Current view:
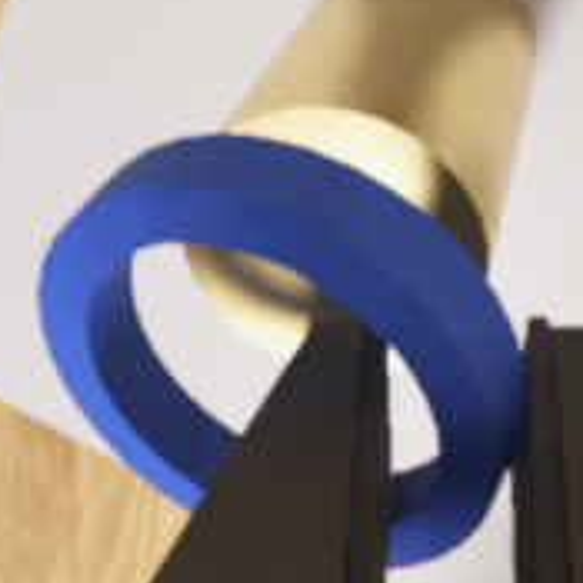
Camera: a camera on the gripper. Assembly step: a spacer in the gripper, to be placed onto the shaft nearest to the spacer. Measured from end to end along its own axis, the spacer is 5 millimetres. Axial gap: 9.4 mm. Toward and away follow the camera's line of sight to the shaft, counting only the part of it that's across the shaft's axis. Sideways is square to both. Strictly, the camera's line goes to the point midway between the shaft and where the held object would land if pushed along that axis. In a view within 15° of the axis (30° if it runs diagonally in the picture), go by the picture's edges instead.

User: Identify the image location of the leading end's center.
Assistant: (293,343)

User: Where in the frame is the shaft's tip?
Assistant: (330,251)

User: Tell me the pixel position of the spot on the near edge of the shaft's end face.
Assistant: (387,124)

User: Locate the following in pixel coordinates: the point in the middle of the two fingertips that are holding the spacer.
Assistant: (454,387)

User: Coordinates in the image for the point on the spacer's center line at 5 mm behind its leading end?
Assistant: (253,403)

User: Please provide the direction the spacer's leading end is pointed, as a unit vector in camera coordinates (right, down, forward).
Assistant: [0.37, -0.74, 0.57]

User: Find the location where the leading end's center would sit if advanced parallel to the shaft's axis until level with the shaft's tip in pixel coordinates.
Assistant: (332,252)

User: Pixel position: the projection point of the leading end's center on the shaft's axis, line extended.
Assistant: (290,343)

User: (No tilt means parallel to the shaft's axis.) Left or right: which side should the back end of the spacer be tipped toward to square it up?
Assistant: Right

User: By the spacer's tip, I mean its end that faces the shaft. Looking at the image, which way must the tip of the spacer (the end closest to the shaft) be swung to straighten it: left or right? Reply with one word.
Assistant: left

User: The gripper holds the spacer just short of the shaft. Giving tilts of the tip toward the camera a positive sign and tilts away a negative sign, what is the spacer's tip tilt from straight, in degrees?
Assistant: +8°
